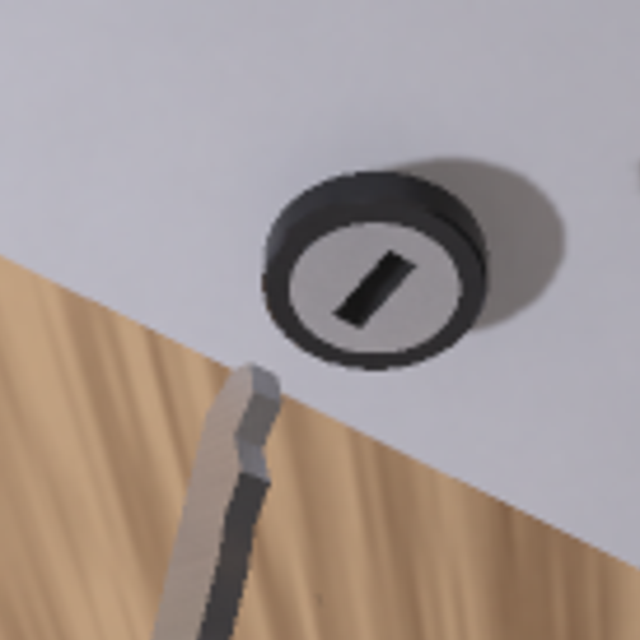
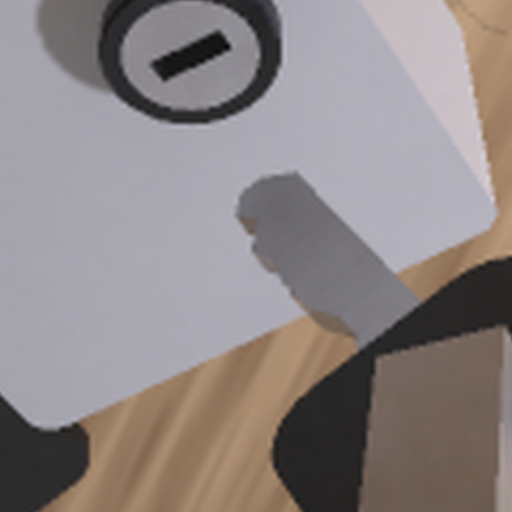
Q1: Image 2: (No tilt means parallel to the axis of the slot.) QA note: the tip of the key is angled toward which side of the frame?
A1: Left

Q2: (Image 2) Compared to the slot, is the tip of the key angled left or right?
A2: Left.

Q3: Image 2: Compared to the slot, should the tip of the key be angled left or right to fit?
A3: Right.

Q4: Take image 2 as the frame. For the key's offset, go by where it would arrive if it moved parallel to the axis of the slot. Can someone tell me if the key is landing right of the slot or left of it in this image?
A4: It's landing right of it.

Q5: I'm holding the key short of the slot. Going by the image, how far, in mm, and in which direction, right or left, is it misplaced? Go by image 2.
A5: 6.9 mm, right

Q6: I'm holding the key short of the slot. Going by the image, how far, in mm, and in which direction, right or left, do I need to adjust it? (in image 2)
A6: 6.9 mm, left

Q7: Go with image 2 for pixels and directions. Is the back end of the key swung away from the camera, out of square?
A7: No

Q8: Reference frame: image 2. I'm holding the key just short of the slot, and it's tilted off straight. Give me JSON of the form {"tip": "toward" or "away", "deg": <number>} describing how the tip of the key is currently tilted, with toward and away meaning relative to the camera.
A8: {"tip": "away", "deg": 16}

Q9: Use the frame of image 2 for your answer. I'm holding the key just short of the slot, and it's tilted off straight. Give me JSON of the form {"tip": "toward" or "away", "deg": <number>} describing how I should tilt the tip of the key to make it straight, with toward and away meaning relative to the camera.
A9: {"tip": "toward", "deg": 16}

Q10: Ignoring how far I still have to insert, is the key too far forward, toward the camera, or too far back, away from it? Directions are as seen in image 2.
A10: It's too far back.

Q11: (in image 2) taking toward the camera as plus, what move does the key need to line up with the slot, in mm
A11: +6.9 mm
